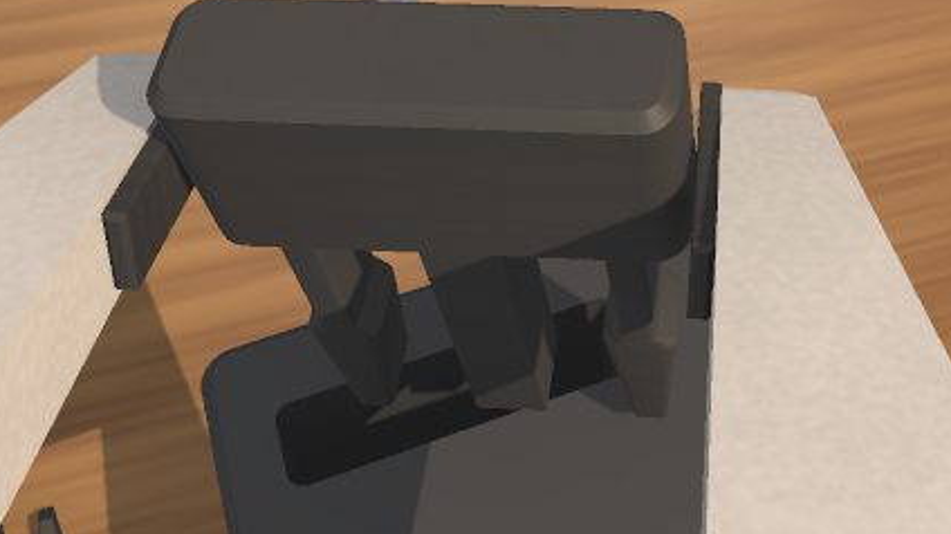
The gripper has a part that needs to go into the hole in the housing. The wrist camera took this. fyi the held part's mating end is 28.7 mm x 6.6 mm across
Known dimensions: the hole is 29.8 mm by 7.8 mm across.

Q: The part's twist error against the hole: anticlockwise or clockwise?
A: The twist error is clockwise.
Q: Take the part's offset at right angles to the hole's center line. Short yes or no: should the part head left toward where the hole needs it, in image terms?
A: Yes
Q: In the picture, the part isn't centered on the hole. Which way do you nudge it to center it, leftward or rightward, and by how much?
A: Leftward, 5.1 mm
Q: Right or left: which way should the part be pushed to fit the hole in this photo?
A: It should be pushed to the left.
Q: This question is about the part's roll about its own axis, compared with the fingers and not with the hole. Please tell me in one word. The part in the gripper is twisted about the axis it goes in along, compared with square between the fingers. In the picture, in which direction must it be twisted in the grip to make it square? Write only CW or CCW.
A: CCW
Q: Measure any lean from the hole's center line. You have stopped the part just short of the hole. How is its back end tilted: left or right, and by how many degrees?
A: Left, 4°
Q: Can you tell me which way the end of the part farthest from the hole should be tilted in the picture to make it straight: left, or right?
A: Right
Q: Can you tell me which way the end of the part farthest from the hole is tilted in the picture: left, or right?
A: Left
